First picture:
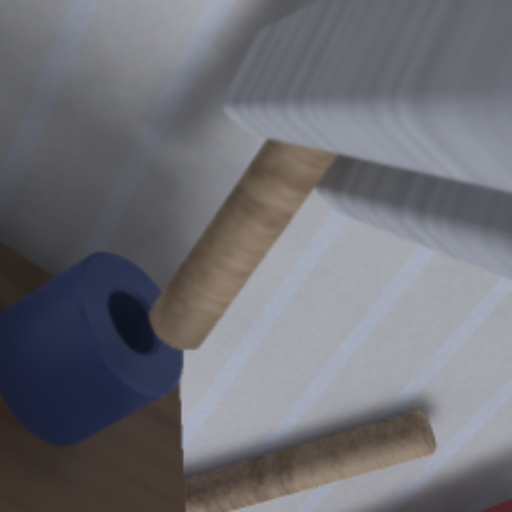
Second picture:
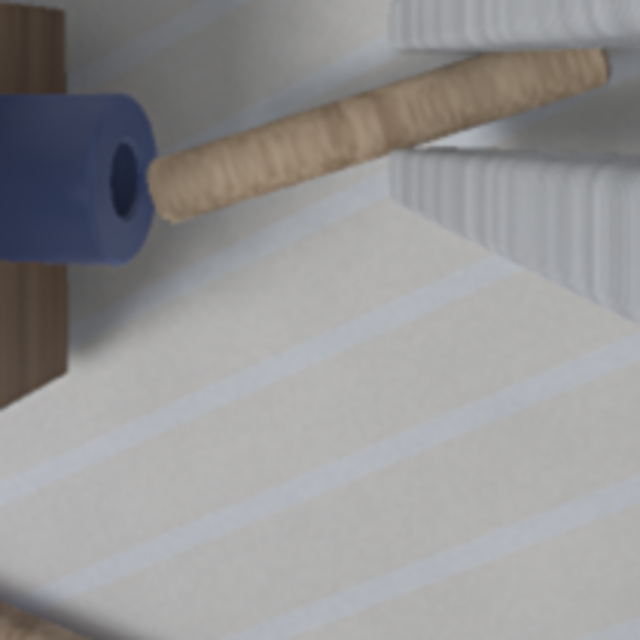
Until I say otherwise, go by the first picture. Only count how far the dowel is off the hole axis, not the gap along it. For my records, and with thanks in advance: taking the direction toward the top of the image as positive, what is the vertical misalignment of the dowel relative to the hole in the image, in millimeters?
-2.5 mm
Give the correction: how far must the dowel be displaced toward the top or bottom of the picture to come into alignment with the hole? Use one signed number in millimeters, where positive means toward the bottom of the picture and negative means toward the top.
-2.5 mm
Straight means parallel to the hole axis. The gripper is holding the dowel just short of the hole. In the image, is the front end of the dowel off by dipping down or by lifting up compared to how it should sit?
down
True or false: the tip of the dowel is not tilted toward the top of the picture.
True
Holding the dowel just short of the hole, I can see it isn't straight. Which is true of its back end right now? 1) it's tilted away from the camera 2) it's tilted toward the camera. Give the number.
2
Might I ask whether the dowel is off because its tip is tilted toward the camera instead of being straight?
No
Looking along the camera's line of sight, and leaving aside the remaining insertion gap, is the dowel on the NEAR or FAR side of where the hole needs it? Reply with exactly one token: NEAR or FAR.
NEAR
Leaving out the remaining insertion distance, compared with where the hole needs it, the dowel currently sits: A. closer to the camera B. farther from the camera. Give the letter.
A
